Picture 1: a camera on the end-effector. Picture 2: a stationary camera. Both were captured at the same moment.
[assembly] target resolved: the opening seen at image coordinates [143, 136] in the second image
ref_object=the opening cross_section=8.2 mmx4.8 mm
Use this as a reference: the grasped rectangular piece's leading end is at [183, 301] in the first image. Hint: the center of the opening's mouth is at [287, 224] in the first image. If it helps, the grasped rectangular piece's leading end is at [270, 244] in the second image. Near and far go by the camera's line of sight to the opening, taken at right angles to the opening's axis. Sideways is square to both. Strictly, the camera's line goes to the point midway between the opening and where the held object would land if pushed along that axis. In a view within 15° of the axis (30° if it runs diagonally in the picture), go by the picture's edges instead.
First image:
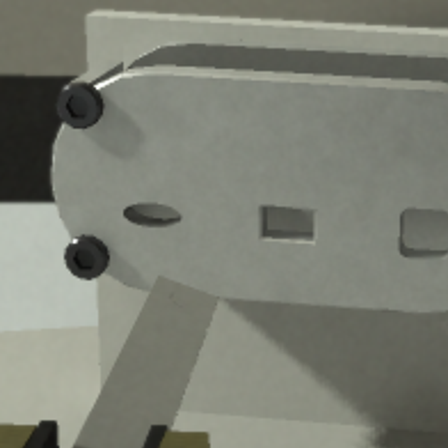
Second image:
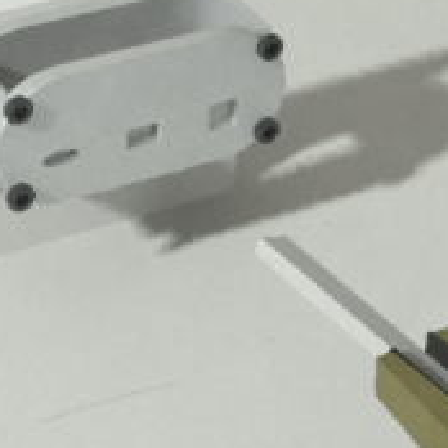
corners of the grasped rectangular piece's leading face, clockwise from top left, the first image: [158, 275], [219, 297], [208, 327], [148, 305]
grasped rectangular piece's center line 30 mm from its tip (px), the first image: [140, 401]
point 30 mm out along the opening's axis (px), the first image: [247, 285]
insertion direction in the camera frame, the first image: [0.13, -0.41, 0.90]
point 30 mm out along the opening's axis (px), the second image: [201, 200]
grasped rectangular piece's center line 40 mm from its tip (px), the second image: [384, 341]
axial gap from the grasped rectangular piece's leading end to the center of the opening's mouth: 62.7 mm
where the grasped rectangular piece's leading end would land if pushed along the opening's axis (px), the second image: [141, 106]
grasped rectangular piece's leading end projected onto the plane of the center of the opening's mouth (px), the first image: [284, 169]
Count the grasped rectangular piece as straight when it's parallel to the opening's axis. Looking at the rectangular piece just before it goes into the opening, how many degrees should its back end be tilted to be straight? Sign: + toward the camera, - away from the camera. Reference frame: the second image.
+3°
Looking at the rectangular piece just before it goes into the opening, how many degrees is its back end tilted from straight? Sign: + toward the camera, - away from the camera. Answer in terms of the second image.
-3°
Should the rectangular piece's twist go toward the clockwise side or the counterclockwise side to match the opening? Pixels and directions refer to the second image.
counterclockwise
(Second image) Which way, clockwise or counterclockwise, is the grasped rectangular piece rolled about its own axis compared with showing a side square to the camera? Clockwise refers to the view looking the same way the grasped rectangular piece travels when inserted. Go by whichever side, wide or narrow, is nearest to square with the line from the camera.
counterclockwise
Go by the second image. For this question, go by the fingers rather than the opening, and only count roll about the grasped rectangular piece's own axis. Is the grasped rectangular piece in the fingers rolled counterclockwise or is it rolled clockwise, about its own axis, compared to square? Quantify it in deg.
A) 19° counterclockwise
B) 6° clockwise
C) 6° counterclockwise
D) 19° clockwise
D
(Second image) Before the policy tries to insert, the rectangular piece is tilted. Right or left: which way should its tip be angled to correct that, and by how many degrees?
Right, 5 degrees
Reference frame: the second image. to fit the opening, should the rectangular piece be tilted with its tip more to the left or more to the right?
right
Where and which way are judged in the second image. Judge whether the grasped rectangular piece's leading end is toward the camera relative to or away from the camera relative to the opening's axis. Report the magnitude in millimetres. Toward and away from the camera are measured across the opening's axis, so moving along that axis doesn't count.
toward, 7.3 mm
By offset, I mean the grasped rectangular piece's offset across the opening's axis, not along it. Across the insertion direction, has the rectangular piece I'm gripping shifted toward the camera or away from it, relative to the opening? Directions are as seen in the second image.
It has shifted toward the camera.
